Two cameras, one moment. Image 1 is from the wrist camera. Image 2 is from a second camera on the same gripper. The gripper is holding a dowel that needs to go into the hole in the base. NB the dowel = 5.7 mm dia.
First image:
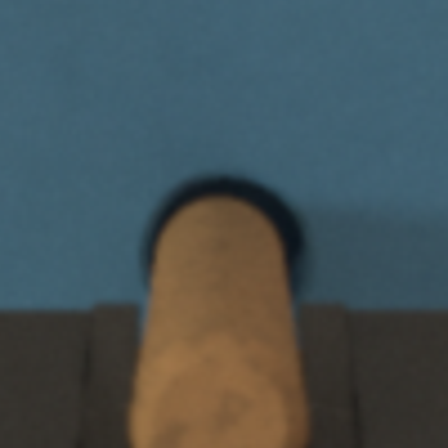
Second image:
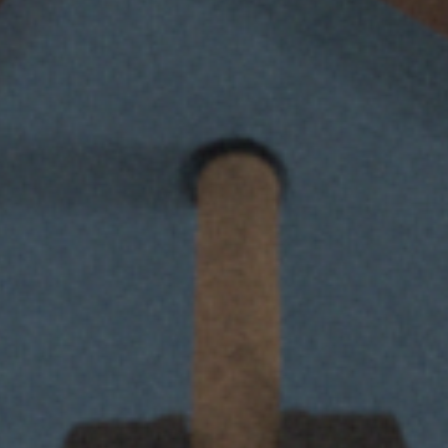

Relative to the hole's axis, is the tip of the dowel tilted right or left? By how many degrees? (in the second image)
0°
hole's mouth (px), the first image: (227, 257)
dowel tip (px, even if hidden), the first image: (219, 260)
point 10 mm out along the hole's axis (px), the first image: (227, 285)
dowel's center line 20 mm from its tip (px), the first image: (219, 318)
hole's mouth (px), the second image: (233, 182)
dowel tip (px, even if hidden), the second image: (238, 182)
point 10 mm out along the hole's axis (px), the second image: (232, 262)
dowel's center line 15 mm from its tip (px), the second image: (237, 305)
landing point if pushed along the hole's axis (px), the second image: (238, 181)
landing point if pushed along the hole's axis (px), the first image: (219, 260)
